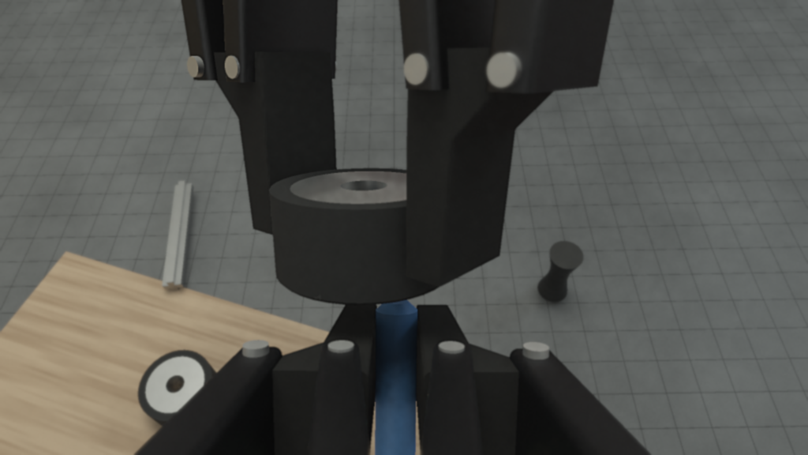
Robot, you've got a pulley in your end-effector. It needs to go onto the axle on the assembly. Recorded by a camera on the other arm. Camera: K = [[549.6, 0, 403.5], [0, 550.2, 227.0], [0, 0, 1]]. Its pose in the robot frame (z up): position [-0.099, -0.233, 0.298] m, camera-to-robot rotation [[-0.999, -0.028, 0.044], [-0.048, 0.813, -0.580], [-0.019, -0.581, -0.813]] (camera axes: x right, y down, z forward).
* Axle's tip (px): (396, 301)
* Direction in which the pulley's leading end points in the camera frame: [0.00, 0.96, 0.29]

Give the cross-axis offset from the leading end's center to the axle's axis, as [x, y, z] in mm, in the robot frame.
[-6.6, -3.4, -3.8]
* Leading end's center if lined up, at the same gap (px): (397, 266)

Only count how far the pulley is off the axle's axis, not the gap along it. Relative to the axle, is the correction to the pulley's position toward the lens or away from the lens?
Away from the lens

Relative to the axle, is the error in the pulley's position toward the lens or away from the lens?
Toward the lens
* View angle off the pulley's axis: 68.7 deg
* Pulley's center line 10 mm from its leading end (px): (365, 225)

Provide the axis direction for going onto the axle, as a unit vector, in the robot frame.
[-0.01, 0.76, -0.65]
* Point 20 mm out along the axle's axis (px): (397, 214)
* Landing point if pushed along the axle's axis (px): (365, 305)

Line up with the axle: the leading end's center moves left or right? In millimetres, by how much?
7 mm right

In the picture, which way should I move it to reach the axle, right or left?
right
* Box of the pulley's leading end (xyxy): [276, 241, 454, 306]

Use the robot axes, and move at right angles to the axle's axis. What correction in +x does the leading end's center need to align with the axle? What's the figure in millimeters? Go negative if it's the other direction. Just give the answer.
-7
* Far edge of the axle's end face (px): (396, 298)

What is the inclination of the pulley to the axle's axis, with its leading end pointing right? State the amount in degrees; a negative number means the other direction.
1.3
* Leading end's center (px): (366, 269)

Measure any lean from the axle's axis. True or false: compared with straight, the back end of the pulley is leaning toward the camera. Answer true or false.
true

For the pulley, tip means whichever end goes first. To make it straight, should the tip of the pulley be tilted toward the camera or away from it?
The tip should be tilted 12.0° toward the camera.
